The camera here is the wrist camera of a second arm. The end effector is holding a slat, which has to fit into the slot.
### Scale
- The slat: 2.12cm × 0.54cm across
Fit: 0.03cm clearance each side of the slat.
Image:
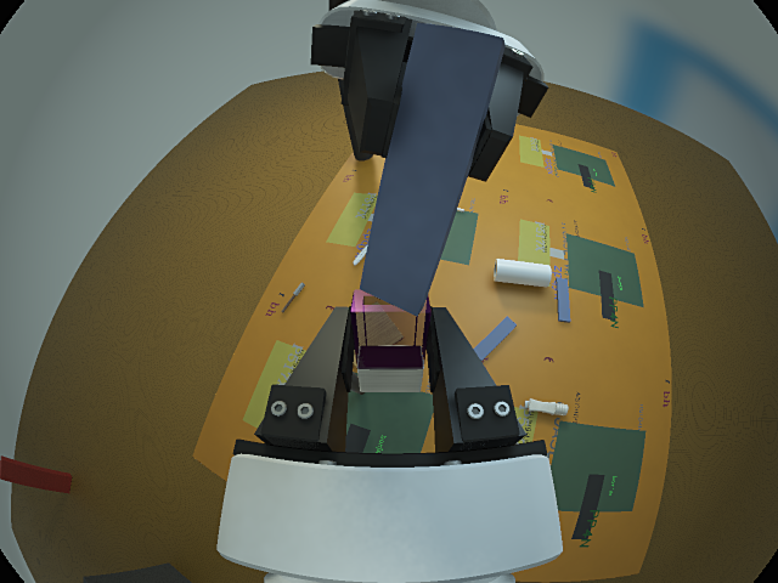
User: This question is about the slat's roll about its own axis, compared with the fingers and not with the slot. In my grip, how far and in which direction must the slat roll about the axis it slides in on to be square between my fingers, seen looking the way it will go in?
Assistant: 26° counterclockwise
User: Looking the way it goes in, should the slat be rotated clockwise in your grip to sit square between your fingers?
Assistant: No
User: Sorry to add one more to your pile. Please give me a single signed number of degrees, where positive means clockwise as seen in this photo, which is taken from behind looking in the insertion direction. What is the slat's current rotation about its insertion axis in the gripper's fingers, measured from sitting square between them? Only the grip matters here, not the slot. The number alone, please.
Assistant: 26
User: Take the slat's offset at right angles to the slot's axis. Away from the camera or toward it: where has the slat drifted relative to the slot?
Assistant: Toward it
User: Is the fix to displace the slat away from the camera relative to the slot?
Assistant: Yes
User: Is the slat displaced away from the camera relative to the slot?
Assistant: No
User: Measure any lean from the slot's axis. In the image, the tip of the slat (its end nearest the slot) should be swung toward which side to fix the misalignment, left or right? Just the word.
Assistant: right
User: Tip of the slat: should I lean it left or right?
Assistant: Right.
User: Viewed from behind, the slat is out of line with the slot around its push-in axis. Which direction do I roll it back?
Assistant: Counterclockwise
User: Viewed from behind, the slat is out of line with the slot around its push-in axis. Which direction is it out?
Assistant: Clockwise
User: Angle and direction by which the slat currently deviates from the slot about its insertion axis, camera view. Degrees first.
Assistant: 26° clockwise
